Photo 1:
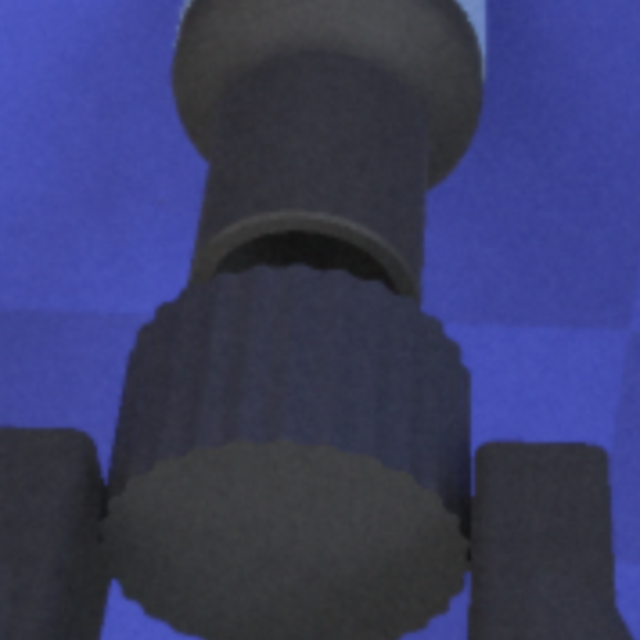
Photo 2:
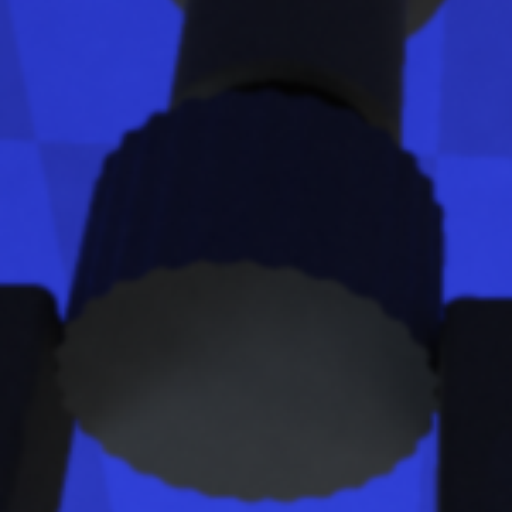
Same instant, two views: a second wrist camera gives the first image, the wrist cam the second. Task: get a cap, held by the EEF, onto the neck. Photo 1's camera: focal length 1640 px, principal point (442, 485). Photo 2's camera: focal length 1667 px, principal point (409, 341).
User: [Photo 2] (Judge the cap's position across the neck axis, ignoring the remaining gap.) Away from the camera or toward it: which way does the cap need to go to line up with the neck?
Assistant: away
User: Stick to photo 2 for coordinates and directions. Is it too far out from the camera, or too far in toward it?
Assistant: Too far in toward the camera, 0.7 mm.
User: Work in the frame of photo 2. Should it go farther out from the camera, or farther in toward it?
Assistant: Farther out from the camera, 0.7 mm.
